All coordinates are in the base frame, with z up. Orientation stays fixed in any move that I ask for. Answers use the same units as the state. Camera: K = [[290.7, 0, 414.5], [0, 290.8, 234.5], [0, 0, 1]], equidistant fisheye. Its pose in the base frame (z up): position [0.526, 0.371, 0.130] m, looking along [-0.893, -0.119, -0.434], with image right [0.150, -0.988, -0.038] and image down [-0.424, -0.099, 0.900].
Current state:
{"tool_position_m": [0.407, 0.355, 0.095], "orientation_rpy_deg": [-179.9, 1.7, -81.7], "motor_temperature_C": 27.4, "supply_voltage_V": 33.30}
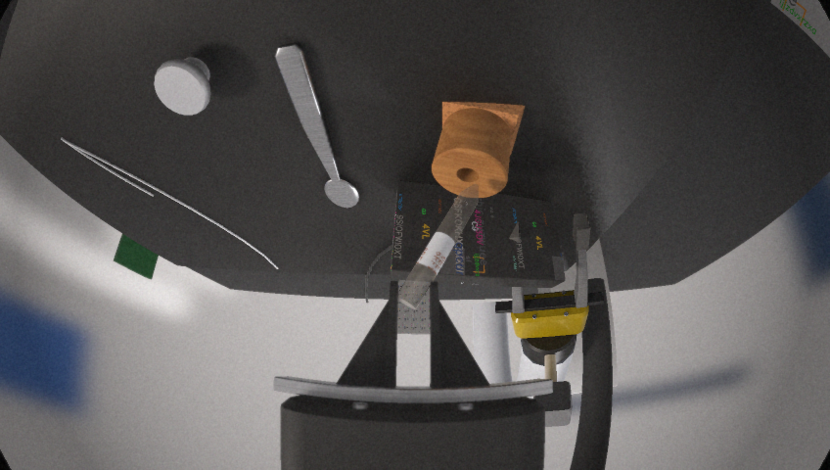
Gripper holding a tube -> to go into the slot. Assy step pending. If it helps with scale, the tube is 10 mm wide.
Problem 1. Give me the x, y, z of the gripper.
[0.407, 0.355, 0.095]

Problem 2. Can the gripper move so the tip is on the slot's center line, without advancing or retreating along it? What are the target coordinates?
[0.403, 0.359, 0.094]
